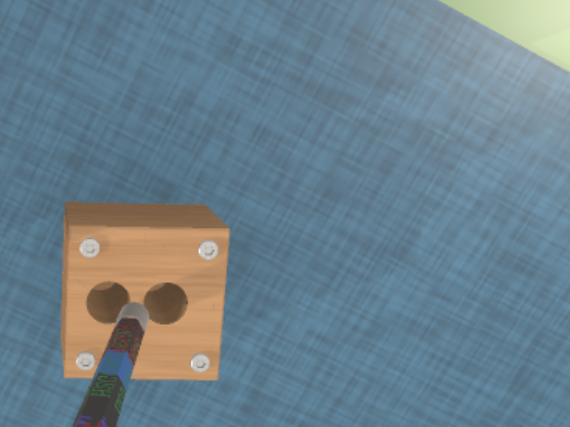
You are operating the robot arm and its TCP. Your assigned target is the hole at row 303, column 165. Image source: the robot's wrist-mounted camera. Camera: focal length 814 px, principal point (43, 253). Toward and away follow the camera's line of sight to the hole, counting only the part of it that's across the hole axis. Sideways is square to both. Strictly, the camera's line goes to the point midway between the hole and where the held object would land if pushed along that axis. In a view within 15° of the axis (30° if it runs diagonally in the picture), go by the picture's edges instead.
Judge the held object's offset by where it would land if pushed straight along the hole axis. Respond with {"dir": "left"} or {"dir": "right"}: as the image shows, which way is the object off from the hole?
{"dir": "left"}
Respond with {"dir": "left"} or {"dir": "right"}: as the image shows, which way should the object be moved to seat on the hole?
{"dir": "right"}
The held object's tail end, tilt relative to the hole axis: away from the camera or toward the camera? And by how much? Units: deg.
7° toward
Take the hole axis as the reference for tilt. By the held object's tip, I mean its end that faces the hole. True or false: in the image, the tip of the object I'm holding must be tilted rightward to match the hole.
False
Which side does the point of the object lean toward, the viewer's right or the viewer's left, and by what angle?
The viewer's right, 11°
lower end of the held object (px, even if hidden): (134, 315)
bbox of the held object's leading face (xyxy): [124, 304, 145, 325]
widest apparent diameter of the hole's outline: 45 px
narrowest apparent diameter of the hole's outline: 42 px
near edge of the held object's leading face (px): (130, 305)
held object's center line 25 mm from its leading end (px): (123, 346)
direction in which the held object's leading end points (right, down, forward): [0.21, -0.21, 0.95]
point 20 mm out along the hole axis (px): (178, 329)
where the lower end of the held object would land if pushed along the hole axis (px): (133, 312)
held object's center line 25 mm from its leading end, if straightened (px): (147, 350)
